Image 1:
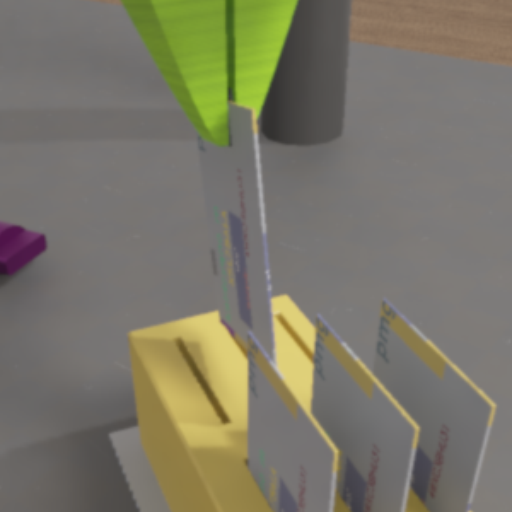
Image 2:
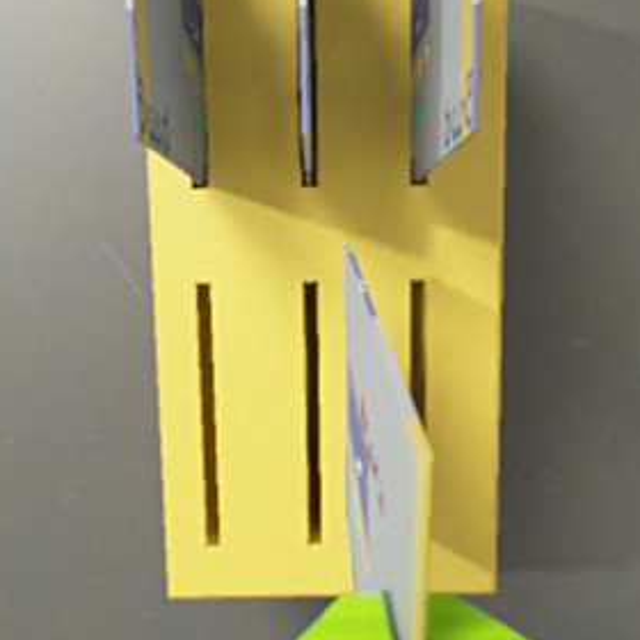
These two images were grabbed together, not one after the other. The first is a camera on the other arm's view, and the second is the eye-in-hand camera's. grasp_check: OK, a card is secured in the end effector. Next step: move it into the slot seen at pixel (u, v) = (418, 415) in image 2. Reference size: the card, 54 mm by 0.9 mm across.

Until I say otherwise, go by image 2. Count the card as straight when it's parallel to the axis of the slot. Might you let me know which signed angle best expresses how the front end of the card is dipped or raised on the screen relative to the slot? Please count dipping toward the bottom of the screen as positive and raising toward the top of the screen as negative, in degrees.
-11°
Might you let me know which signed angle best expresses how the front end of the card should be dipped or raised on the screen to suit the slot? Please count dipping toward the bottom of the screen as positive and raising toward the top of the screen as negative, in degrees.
+11°
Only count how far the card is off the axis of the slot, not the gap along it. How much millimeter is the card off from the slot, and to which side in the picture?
15.5 mm to the left
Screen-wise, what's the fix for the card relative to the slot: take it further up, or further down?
Take it further down on the screen.
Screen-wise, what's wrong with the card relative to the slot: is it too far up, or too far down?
It's too far up on the screen.
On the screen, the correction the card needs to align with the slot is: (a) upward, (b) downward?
(b) downward
